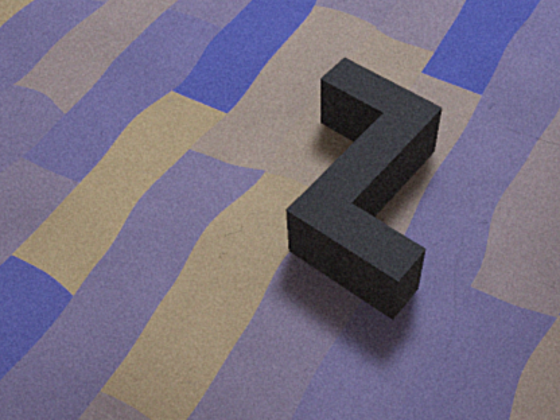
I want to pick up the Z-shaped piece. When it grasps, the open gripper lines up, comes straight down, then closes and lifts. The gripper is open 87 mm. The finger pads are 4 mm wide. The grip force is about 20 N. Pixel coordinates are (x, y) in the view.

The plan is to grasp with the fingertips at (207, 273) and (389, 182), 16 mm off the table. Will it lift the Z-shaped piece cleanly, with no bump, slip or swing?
No.
